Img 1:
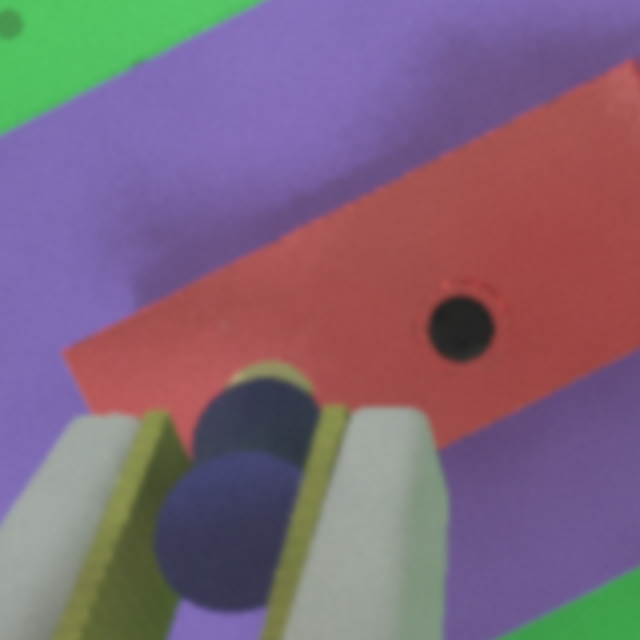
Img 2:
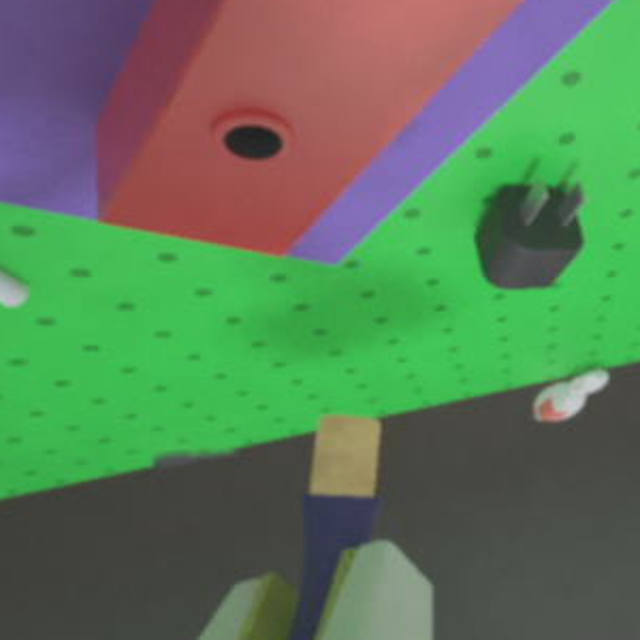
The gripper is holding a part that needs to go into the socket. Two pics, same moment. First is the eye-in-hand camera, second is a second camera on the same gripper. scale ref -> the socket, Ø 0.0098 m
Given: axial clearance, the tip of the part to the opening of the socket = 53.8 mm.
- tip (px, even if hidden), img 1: [267, 407]
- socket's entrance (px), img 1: [461, 329]
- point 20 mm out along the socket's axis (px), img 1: [428, 364]
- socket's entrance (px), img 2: [253, 143]
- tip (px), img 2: [349, 419]
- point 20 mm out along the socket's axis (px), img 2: [265, 240]
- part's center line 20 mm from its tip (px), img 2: [335, 551]
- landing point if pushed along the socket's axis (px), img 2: [308, 138]
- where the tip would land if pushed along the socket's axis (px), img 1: [402, 298]
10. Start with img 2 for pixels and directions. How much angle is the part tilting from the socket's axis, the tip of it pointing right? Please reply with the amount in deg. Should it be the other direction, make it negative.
13
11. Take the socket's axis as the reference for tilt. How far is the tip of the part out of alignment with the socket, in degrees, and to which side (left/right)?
13 degrees, right
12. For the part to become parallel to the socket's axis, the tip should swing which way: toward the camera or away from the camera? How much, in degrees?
away, 10°
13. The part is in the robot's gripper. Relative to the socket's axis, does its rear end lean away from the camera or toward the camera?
away
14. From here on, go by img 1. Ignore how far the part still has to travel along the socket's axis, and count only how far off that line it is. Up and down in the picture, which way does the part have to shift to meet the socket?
Down
